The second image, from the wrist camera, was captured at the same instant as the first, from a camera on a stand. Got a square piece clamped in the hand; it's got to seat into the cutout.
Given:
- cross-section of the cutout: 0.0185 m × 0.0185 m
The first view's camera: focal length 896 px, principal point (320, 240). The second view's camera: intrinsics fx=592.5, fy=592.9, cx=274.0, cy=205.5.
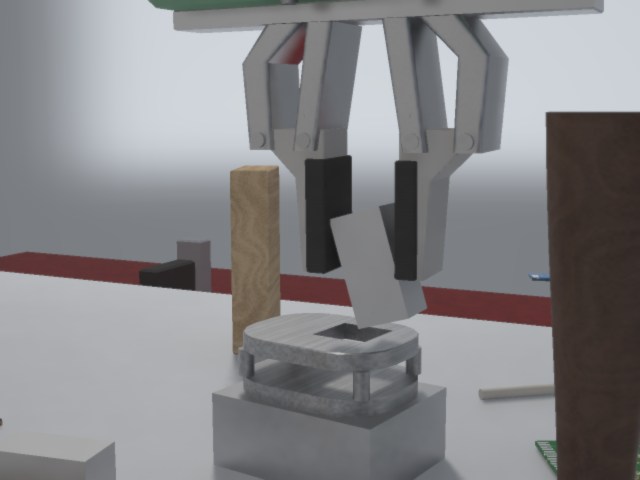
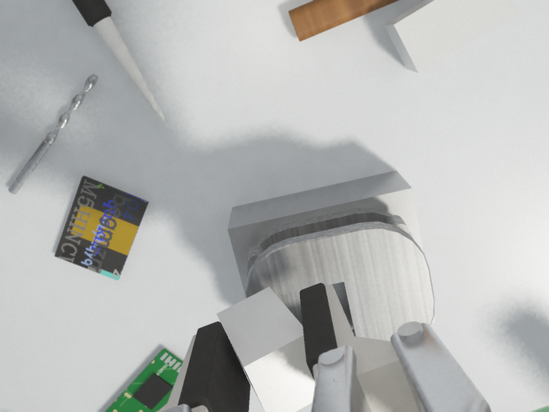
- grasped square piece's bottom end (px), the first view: (393, 318)
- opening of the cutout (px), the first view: (353, 332)
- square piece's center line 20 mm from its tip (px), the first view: (375, 253)
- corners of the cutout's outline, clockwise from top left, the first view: (312, 334), (344, 322), (393, 330), (362, 343)
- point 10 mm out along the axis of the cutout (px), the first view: (353, 301)
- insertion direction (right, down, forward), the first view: [0.00, 0.99, 0.14]
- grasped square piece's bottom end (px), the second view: (254, 324)
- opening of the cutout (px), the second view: (319, 316)
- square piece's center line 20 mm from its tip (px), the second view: (273, 354)
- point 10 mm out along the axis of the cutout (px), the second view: (321, 333)
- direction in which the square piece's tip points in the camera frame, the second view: [-0.27, -0.18, 0.94]
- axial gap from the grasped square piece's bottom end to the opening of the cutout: 8.0 mm
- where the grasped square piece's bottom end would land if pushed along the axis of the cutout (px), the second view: (255, 311)
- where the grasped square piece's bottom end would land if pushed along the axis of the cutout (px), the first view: (392, 344)
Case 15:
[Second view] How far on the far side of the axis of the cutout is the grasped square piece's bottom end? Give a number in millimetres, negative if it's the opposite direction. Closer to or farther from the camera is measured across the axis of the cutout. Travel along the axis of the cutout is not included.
-2.7
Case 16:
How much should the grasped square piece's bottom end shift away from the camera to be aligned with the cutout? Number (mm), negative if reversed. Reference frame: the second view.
2.7
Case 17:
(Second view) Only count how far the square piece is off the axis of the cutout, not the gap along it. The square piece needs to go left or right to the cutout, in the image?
Right
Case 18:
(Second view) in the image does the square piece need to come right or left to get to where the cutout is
right
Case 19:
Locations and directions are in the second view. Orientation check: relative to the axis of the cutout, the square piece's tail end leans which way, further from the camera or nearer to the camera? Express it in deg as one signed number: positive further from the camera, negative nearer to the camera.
-5
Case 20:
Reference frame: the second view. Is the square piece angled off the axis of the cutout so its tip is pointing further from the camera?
yes
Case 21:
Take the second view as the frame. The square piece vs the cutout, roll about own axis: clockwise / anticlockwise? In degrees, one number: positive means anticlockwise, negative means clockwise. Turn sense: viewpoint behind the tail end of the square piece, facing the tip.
9
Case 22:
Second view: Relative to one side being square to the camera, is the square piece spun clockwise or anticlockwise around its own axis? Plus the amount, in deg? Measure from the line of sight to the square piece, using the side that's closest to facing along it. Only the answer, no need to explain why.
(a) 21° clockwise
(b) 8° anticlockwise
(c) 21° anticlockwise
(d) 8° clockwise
d
